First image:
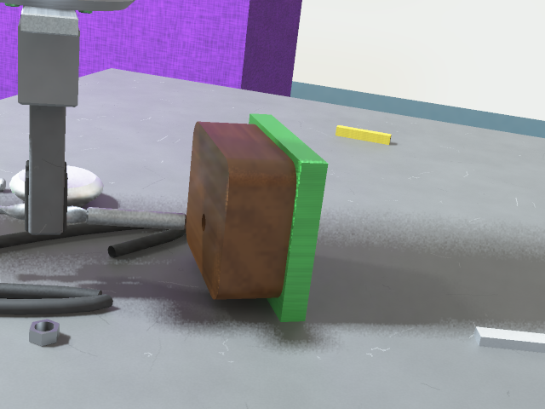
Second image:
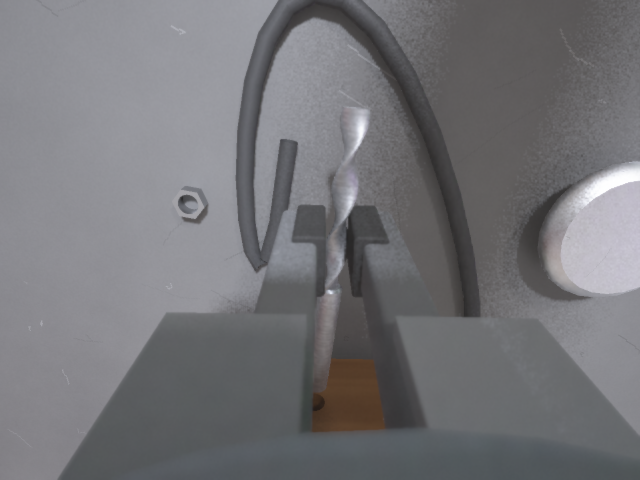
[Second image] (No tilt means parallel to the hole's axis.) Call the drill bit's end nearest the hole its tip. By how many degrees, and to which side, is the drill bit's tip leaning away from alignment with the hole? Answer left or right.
6 degrees, left
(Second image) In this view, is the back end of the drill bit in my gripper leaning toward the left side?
No
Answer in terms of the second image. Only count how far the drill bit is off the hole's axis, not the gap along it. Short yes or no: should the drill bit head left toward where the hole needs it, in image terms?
Yes
